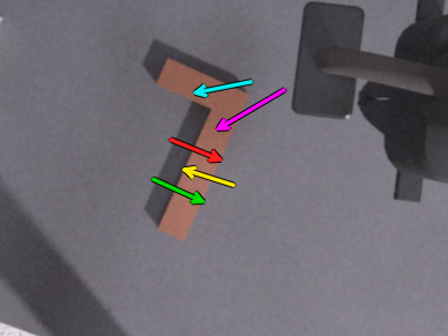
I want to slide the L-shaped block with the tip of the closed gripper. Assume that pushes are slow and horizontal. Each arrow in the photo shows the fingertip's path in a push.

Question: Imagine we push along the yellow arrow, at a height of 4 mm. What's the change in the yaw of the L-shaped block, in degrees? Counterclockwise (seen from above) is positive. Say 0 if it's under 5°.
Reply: -20
